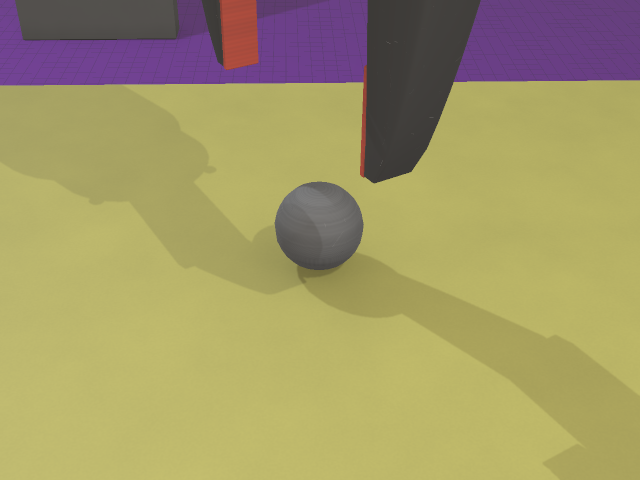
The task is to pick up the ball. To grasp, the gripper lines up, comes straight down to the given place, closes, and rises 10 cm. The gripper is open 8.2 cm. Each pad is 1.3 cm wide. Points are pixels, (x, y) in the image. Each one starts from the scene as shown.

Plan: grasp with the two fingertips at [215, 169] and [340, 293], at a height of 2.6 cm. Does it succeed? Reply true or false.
false

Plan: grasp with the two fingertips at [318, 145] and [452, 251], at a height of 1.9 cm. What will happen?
The fingers miss it, and close on air.

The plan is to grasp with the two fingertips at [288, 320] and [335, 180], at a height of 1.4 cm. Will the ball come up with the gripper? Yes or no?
Yes

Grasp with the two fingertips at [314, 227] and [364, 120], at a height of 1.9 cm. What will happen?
A finger hits the ball on the way in.

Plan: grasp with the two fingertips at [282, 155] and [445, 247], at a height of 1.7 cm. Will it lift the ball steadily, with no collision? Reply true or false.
false

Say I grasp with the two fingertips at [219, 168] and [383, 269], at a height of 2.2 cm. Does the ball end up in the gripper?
No.

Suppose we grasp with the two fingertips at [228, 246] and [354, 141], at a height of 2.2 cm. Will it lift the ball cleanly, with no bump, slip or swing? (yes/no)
no

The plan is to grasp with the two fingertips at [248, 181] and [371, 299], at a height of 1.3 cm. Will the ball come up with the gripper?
Yes.
